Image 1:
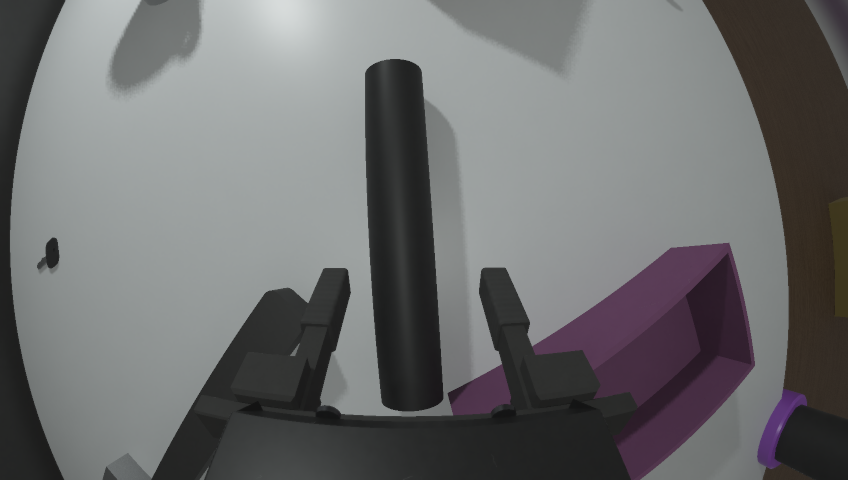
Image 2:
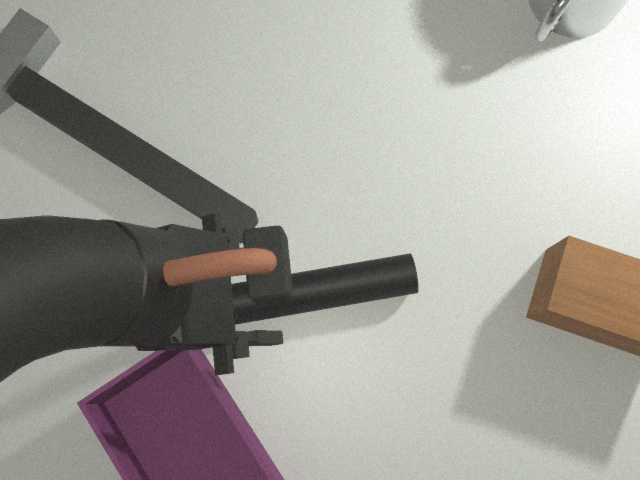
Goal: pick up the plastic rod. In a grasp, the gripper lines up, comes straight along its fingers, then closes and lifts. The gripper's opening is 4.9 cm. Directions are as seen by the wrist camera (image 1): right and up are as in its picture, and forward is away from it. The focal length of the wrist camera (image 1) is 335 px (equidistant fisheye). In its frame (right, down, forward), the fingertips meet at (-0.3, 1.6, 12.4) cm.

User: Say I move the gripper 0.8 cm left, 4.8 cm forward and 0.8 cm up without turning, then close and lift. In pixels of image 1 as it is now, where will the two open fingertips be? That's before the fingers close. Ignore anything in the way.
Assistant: (355, 254) and (449, 254)

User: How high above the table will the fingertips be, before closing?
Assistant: 0.8 cm

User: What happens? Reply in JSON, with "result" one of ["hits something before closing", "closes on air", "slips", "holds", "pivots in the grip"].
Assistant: {"result": "holds"}
